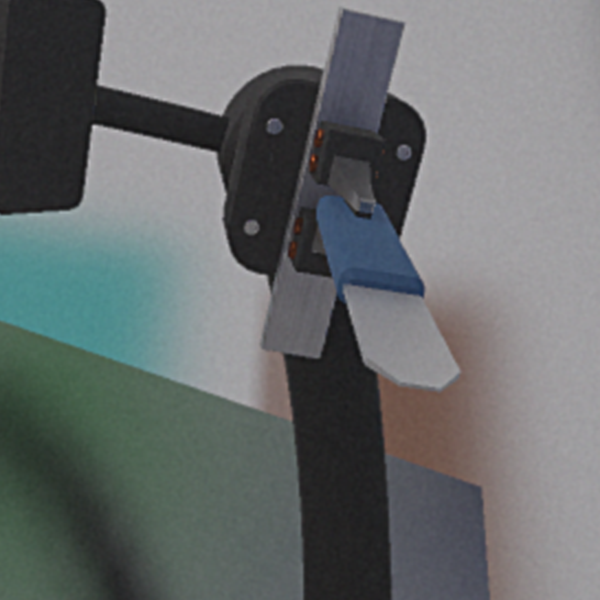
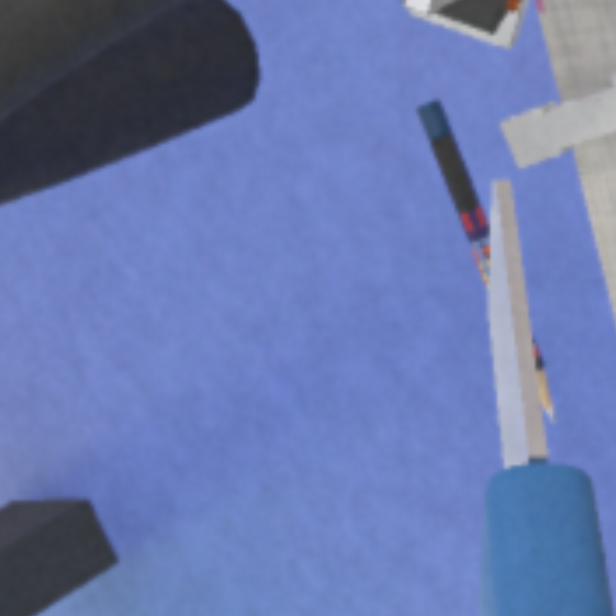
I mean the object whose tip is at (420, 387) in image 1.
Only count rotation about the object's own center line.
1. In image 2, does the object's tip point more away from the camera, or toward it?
Away
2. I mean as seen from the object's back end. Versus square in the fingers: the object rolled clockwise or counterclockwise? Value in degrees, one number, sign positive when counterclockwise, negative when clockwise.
-3
